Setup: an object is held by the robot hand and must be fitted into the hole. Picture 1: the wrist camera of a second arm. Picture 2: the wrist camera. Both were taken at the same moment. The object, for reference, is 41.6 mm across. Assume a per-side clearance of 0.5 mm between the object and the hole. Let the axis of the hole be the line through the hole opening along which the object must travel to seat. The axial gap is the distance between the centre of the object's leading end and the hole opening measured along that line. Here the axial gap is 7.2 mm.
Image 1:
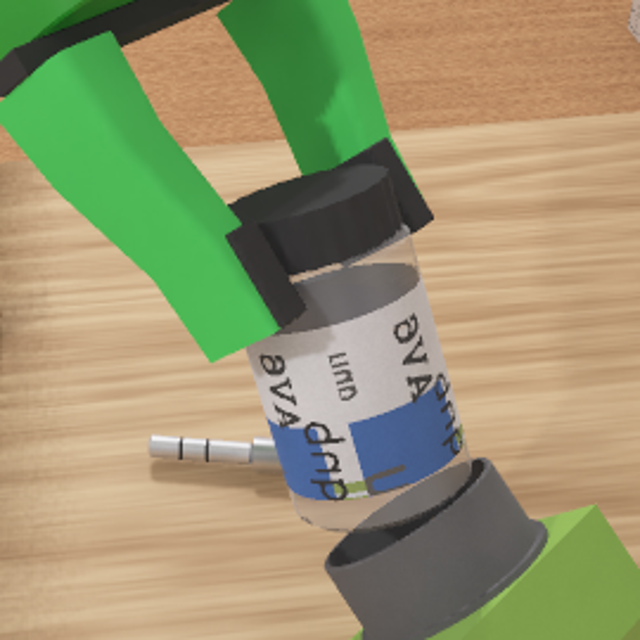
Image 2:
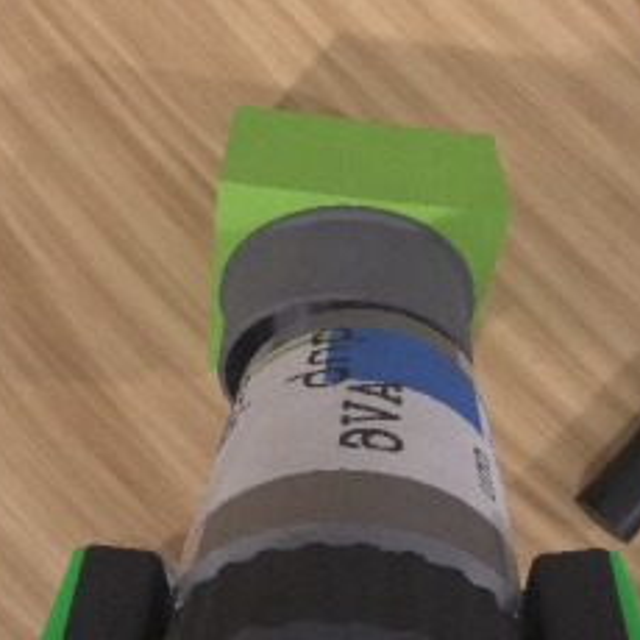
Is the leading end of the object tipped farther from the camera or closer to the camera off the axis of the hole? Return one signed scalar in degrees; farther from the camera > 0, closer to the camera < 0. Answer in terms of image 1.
15
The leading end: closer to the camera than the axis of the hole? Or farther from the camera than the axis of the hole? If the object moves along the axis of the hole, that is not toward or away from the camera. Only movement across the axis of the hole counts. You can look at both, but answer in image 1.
Closer
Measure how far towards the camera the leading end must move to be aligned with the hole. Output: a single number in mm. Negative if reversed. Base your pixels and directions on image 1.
-2.4
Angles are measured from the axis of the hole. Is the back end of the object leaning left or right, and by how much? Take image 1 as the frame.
Right, 16°
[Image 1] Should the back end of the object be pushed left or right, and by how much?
Left, 16°
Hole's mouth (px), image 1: [405, 512]
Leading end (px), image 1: [384, 491]
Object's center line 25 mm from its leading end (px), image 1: [355, 391]
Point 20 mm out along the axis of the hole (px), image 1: [357, 439]
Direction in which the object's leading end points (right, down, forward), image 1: [0.28, 0.93, 0.24]
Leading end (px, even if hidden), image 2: [360, 411]
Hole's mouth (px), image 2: [345, 382]
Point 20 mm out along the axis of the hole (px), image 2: [343, 474]
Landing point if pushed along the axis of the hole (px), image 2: [360, 379]
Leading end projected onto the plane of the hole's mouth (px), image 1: [401, 517]
